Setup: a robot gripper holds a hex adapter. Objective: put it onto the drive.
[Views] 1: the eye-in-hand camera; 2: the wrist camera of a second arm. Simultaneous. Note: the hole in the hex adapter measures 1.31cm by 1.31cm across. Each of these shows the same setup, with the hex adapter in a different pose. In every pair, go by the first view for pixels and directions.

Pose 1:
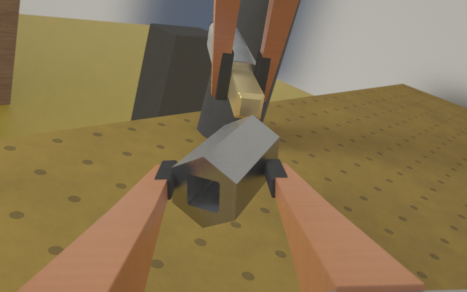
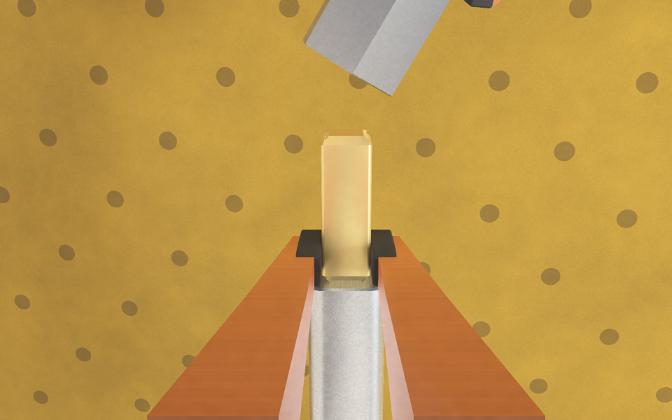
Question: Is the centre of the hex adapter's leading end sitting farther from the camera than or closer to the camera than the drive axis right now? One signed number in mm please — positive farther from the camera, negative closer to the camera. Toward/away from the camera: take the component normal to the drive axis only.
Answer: 11
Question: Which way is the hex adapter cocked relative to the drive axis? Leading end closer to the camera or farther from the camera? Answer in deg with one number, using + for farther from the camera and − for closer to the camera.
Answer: 13
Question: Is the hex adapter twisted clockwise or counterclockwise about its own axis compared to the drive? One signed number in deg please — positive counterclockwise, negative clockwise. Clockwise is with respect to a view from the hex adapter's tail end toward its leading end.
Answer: 6
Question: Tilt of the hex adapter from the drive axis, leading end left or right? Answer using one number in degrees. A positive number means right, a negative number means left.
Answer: 28

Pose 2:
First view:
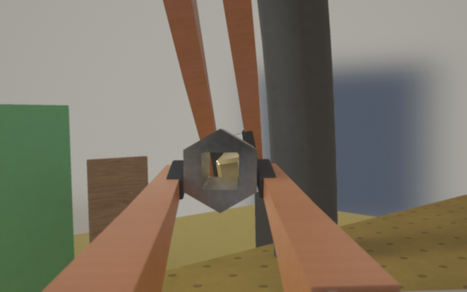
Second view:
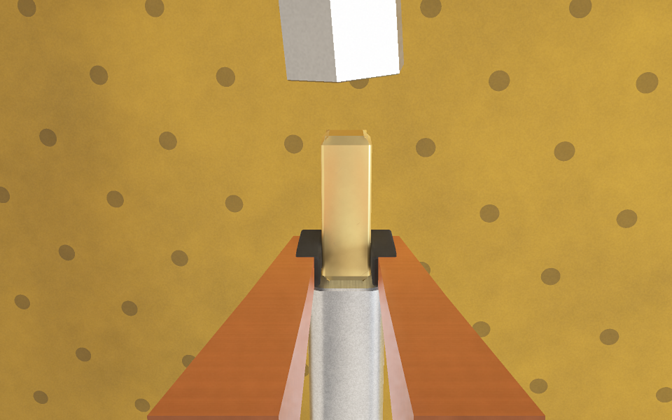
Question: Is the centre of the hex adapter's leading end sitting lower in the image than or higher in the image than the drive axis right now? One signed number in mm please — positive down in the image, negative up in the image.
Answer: -7
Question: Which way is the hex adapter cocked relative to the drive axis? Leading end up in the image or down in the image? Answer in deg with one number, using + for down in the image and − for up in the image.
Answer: 3
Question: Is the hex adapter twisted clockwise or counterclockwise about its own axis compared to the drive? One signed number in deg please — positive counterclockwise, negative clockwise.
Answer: -9
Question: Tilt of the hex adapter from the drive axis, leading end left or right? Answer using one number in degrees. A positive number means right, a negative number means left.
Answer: -4

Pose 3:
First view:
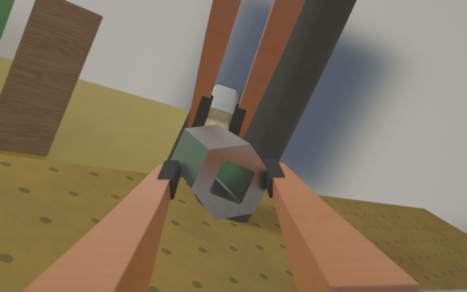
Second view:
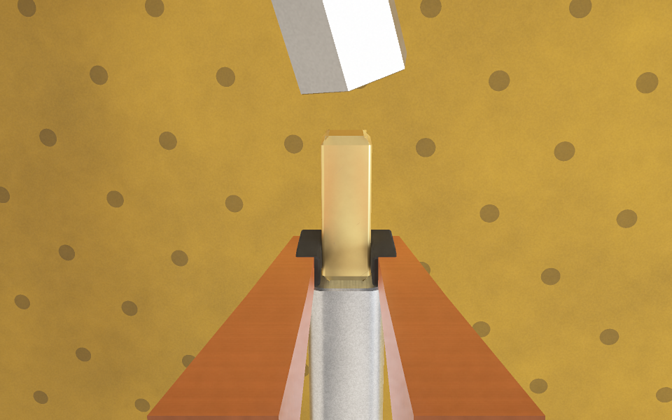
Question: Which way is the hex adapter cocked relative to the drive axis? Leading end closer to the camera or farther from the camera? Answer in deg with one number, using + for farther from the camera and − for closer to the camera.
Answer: 8
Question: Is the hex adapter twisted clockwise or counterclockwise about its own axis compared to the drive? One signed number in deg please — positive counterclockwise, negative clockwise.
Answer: -8
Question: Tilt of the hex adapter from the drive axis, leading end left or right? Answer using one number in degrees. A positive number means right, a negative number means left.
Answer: -16

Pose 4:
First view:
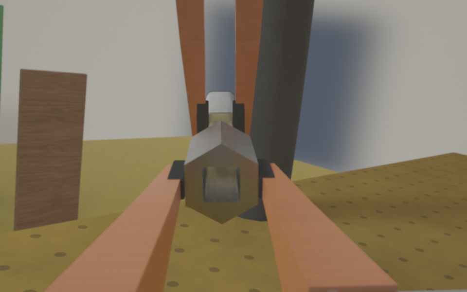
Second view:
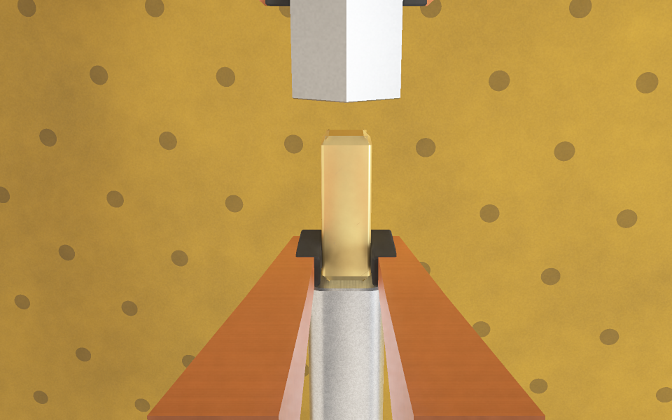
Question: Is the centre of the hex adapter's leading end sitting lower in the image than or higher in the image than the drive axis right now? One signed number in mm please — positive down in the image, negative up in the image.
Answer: 0
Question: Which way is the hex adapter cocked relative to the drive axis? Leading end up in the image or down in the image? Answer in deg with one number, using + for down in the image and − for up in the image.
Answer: 0
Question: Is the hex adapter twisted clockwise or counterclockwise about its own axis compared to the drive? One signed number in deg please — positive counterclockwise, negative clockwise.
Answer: 0
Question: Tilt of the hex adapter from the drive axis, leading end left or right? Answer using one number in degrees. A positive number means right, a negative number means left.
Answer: 0

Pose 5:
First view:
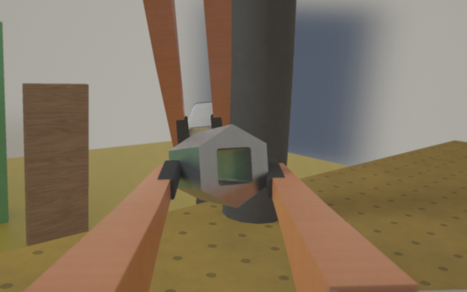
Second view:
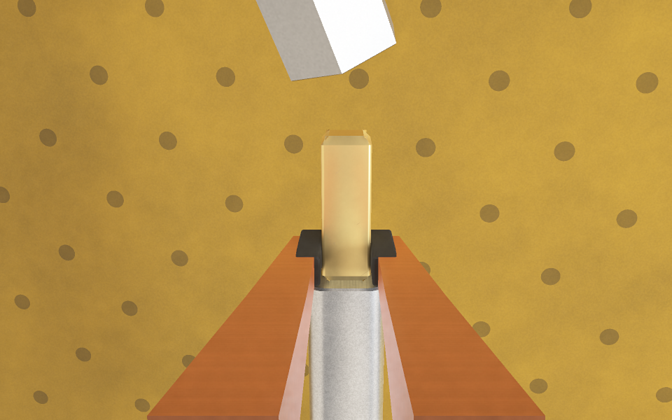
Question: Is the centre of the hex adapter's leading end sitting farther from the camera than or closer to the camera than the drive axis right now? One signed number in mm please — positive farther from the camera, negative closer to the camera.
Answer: -4
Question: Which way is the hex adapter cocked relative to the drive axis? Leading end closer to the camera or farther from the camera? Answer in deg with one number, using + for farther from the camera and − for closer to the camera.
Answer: 19
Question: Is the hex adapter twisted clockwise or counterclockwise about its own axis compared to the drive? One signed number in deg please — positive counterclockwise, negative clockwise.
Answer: -4
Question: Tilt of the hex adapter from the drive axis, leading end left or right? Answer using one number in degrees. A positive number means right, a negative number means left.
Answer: -17
